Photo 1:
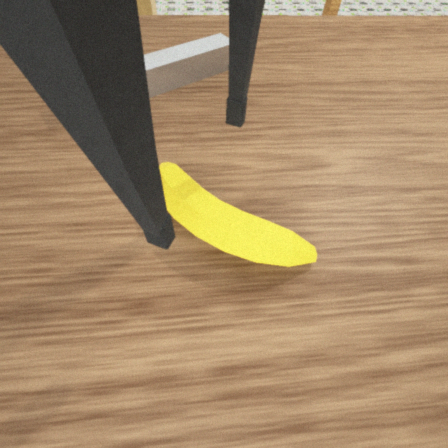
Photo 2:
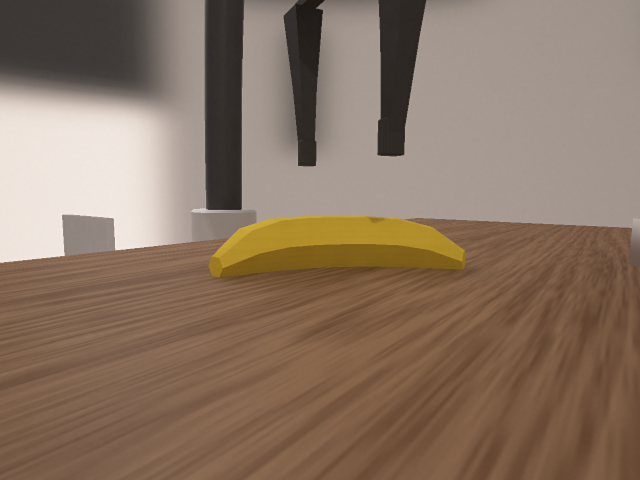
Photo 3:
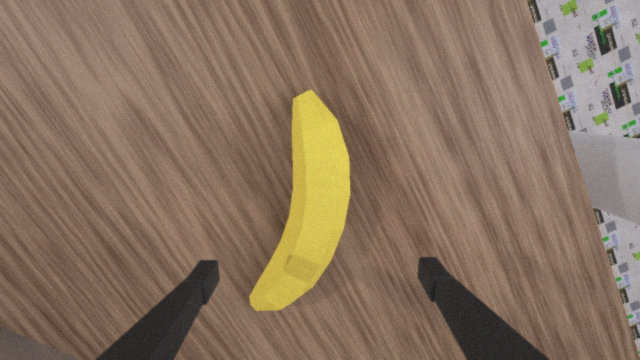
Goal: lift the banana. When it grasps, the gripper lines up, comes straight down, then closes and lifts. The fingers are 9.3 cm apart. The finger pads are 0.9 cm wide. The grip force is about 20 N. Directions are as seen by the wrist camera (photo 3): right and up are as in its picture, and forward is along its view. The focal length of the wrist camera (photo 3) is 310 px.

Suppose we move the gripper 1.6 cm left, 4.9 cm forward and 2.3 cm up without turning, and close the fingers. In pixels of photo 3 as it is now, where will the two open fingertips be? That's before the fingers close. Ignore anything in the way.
(219, 211) and (367, 209)

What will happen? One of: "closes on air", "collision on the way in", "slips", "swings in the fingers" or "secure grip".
secure grip
